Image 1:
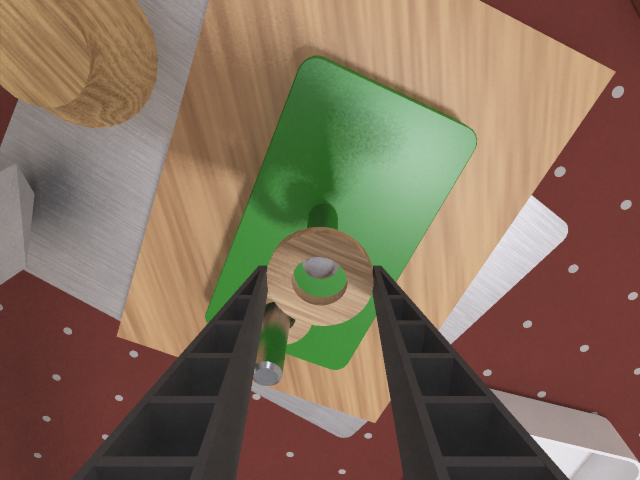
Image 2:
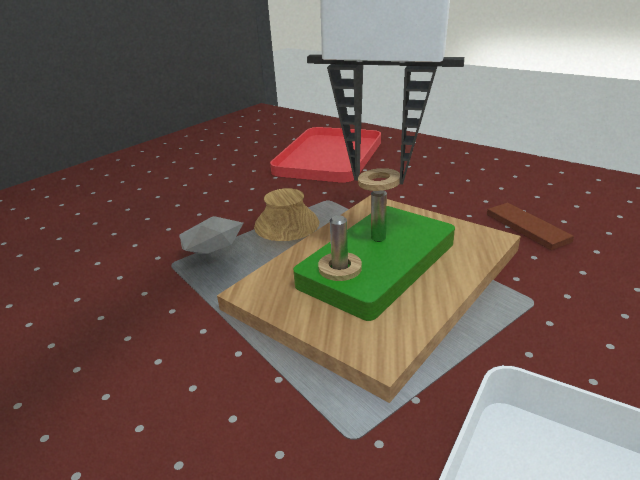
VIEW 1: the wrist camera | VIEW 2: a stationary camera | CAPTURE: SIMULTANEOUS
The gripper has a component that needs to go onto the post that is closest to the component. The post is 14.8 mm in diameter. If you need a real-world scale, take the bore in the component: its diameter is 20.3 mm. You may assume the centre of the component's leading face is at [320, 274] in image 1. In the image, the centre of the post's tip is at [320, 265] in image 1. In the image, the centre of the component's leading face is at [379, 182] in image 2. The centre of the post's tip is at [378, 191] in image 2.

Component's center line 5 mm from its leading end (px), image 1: [319, 281]
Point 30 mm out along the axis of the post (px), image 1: [318, 309]
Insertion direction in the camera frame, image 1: [0.02, -0.43, 0.90]
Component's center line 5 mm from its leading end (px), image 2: [379, 177]
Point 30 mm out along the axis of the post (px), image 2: [379, 161]
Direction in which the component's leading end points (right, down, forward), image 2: [0.12, 0.86, 0.50]
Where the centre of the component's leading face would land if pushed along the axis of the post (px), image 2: [379, 190]
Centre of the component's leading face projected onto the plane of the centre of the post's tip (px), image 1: [321, 262]

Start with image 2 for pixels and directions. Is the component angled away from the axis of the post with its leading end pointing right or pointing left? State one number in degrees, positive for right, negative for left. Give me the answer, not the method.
4

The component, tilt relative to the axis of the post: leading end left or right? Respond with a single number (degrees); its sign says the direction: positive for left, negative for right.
-4

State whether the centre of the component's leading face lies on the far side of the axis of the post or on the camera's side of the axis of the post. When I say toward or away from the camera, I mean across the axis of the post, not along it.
Far side

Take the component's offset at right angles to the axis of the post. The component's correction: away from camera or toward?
Toward the camera.

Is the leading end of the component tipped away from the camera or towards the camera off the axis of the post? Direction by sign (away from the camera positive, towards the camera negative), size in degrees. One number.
0

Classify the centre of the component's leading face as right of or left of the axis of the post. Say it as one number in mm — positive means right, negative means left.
0
